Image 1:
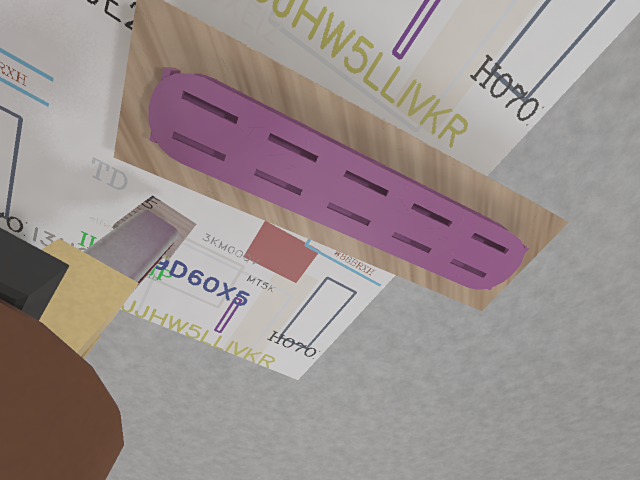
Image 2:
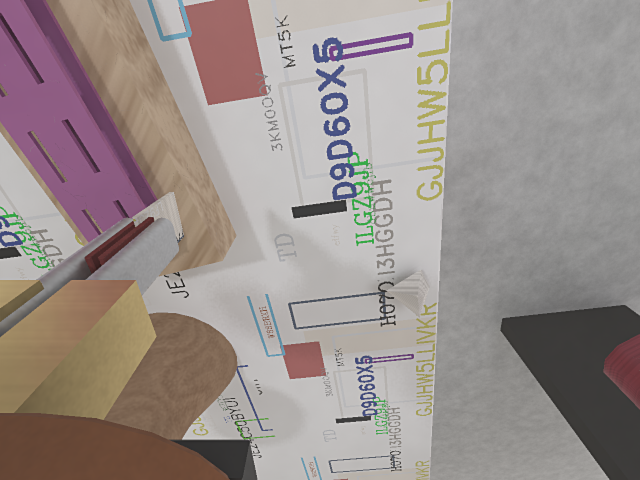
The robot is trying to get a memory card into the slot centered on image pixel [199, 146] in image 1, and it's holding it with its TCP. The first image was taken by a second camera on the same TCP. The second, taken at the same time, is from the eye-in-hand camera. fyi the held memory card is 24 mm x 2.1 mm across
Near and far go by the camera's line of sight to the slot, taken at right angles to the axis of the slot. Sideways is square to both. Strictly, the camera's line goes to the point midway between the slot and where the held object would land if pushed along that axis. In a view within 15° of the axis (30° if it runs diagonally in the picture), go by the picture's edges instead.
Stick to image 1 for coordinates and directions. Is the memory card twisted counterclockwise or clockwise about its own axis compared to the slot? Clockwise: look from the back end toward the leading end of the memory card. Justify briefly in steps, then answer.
Across its leading end, its midline runs from [151, 196] to [195, 225]
Matched to the slot, that would run from [149, 201] to [198, 220]
So it's rolled about 15° clockwise
So: clockwise
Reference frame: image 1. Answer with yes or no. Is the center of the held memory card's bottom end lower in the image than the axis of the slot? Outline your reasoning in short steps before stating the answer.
Leading end at [174, 211], slot at [199, 146]
Gap along the axis ≈ 9.3 mm
Pushed straight in, it lands at [181, 204]
Its miss has a component of 58.7 px down in the image
Scale that way ≈ 1.99 px/mm
Offset = 58.7 / 1.99 = 29.5 mm
So: yes
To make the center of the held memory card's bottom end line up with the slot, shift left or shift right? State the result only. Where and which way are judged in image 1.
right
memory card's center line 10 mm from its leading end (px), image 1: [165, 219]
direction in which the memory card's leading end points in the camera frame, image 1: [-0.02, -0.49, 0.87]
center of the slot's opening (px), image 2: [128, 221]
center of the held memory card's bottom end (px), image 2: [177, 214]
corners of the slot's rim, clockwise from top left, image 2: [112, 201], [118, 199], [144, 241], [138, 242]
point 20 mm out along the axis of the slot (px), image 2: [105, 239]
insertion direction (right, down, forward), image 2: [0.00, -0.47, 0.88]
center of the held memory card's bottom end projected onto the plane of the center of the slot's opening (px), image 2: [184, 208]
